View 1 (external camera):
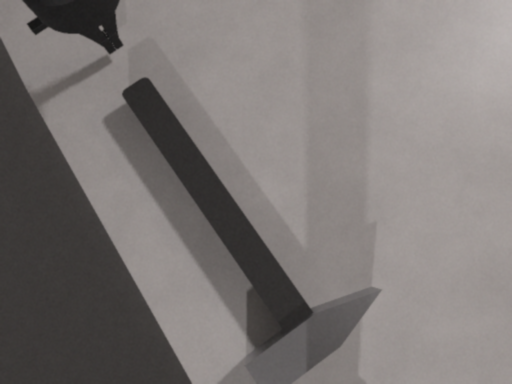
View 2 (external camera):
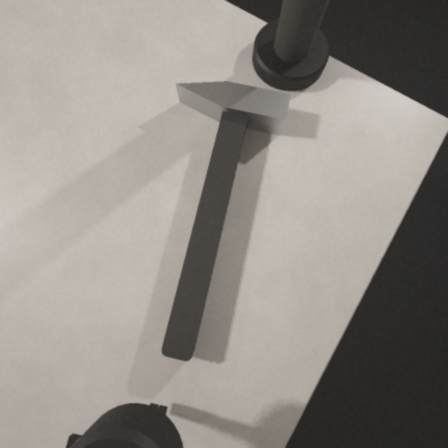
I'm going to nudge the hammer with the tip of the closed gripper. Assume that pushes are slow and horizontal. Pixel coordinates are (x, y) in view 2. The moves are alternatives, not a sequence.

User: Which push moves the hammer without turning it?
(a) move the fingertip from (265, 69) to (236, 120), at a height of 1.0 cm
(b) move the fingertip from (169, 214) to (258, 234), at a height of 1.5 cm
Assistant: (a)

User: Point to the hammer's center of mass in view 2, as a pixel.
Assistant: (238, 119)

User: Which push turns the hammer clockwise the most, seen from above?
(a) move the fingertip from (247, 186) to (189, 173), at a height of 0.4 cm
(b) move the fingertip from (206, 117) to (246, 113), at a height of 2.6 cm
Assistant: (a)

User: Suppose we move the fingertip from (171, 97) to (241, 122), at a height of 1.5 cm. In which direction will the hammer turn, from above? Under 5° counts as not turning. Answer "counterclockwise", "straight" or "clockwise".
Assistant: straight

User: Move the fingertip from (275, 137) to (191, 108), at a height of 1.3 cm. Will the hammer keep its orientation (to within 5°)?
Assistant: No
